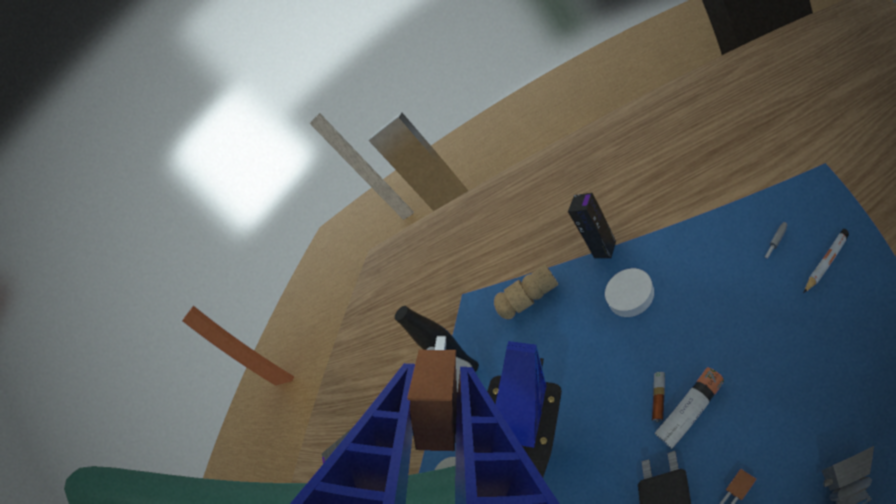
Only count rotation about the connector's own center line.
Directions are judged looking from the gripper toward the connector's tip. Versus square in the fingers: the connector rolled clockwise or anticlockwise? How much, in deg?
Anticlockwise, 6.0°
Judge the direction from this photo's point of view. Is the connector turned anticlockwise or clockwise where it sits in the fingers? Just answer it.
Anticlockwise
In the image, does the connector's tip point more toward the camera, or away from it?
Away
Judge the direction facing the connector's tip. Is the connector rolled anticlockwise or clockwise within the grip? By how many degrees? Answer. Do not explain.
Clockwise, 6.0°
